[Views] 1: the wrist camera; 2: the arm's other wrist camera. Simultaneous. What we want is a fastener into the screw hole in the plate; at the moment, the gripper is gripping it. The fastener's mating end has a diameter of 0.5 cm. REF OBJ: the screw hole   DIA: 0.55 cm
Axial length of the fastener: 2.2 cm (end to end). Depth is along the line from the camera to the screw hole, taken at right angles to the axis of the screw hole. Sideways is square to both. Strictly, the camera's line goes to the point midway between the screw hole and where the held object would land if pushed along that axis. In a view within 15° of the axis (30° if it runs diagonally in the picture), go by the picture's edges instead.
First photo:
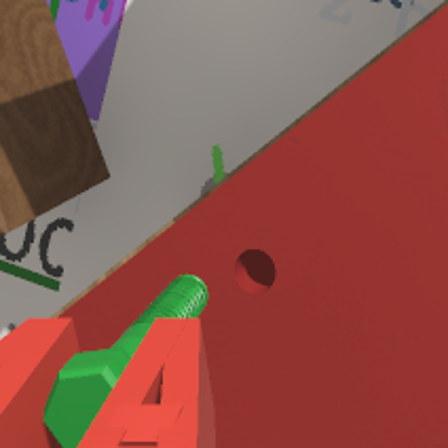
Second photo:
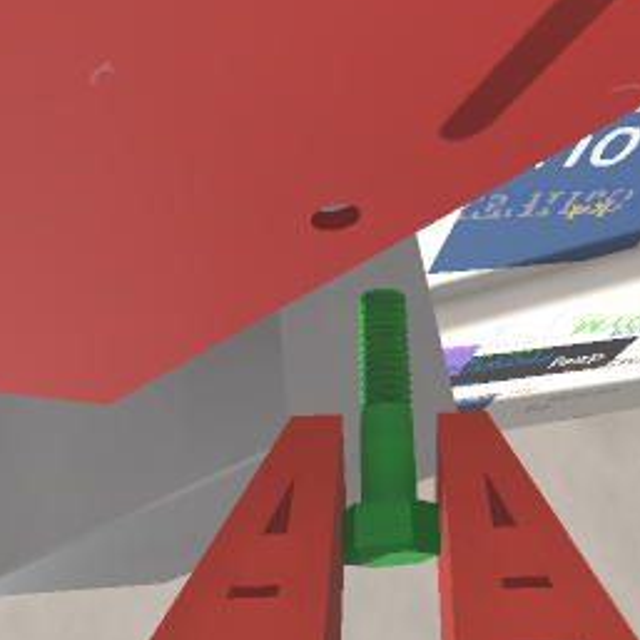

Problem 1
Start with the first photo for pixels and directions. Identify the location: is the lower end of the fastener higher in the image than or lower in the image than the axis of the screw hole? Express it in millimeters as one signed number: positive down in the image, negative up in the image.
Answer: -3.2

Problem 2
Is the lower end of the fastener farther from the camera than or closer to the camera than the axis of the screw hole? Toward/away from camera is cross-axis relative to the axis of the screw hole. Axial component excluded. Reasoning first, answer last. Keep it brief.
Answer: The first photo: leading end at [188, 294], screw hole at [254, 271]
The second photo: leading end at [381, 298], screw hole at [335, 217]
Let g be the gap along the axis, d the offset away from the first photo's camera, and s the offset downward in the first photo
s ≈ -3.2 mm
In the first photo it looks 6.8 mm out along the axis: 0.57 g + 0.82 d + 0.02 s = 6.8
In the second photo it looks 8.8 mm out along the axis: 0.87 g - 0.32 d - 0.37 s = 8.8
Solving: g = 9.4 mm, d = 1.8 mm
Final answer: farther

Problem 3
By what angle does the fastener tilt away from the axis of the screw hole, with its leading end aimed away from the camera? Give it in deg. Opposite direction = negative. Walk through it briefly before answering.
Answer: Leading end at [188, 294]
20 mm back along its center line: [96, 400]
If it were straight, that would be at [68, 396]
The difference has a component of 18.6 px closer to the camera
At about 9.82 px/mm, that's 18.6 / 9.82 = 1.9 mm
Its back end leans asin(1.9 / 20) = 5° that way, so its leading end points farther from the camera
Final answer: 5
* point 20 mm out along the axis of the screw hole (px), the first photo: [160, 358]
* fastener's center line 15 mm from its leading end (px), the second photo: [387, 462]
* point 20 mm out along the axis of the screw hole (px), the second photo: [364, 411]
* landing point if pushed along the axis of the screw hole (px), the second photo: [367, 217]
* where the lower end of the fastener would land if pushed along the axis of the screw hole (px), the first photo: [229, 259]

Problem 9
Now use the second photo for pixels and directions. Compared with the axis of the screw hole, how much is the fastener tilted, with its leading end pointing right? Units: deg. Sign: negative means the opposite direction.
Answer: 8
